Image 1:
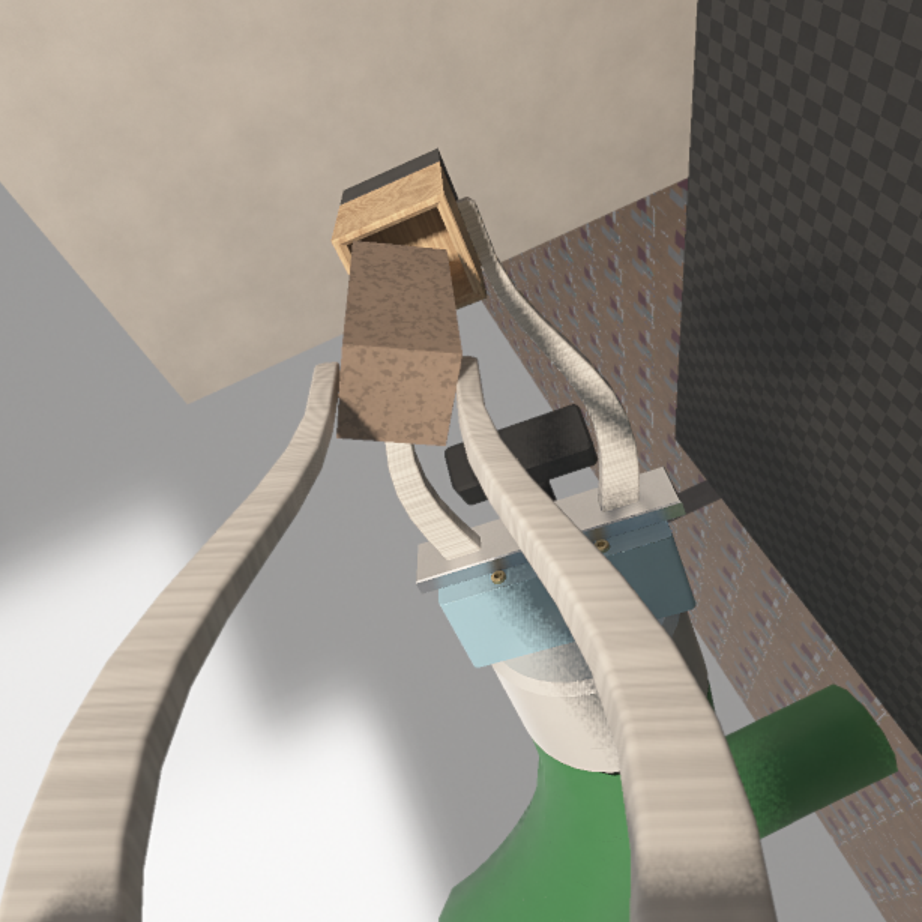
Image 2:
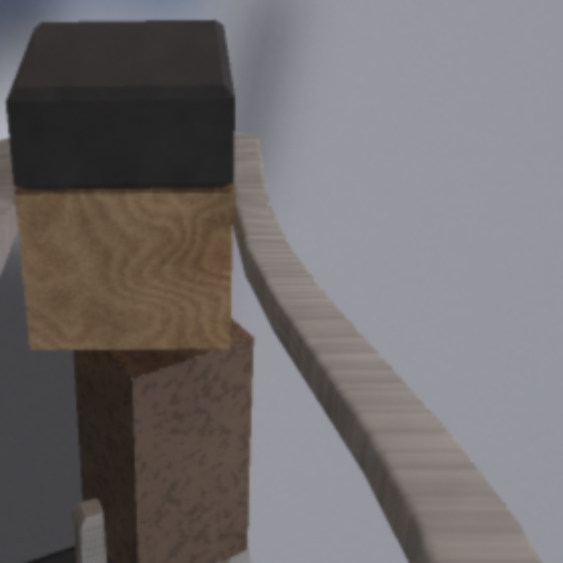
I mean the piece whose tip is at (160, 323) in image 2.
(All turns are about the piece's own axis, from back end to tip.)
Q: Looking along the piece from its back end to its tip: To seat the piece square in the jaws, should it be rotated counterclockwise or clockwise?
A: Counterclockwise

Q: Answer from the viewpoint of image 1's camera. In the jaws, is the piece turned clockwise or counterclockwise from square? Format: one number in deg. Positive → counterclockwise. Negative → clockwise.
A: -9.6

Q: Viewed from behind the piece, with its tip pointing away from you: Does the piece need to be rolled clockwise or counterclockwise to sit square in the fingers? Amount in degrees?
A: Counterclockwise, 9.6 degrees

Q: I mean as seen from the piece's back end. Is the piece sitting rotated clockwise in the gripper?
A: Yes
